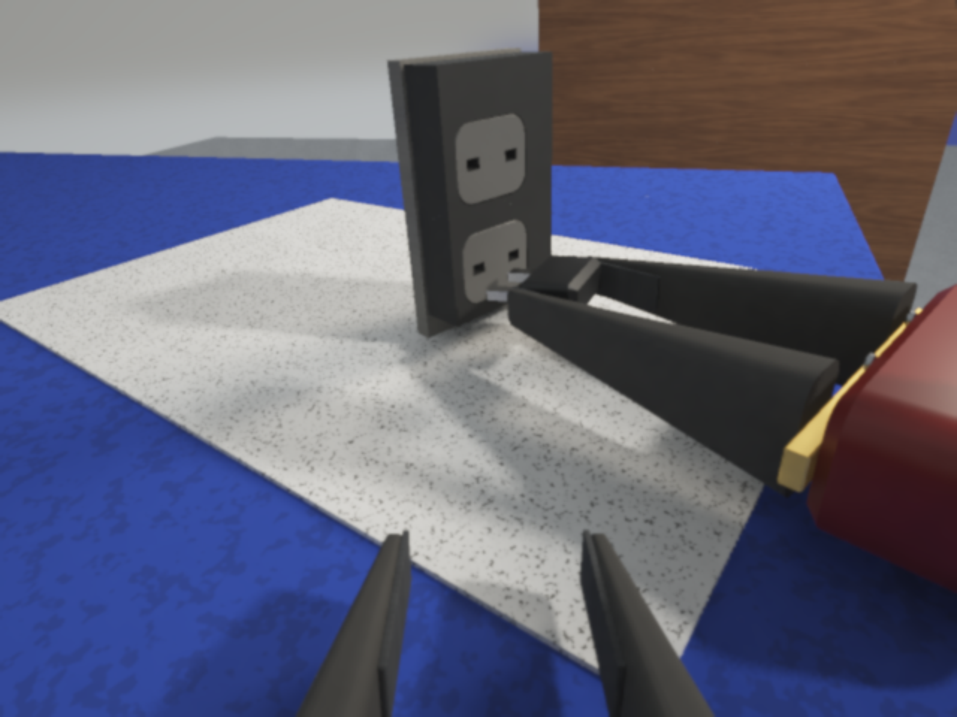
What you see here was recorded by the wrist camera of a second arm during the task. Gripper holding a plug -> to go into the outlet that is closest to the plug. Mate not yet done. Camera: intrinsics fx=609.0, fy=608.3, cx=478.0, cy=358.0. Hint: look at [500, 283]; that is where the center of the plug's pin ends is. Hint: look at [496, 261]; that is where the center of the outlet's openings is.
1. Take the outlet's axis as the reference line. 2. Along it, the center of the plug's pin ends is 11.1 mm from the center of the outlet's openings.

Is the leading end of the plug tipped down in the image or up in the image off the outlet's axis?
Down
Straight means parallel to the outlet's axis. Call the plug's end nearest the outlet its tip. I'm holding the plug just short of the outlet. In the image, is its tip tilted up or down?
Down
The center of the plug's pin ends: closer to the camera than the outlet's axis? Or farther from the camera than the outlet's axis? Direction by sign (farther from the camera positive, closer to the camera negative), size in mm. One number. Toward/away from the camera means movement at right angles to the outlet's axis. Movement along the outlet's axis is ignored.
-6
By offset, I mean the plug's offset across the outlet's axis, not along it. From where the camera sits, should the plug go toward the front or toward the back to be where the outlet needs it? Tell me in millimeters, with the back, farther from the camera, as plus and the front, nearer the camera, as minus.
+6 mm
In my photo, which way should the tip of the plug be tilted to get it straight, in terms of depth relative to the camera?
Away from the camera
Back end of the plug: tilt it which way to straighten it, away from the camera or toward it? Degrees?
Toward the camera, 16.5°
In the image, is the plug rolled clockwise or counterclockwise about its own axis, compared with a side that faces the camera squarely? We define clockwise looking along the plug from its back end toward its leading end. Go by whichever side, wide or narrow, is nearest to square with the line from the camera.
Counterclockwise
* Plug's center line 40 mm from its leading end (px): [589, 289]
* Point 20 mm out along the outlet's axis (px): [529, 272]
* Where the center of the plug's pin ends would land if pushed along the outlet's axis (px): [482, 277]
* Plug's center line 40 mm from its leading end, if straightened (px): [572, 307]
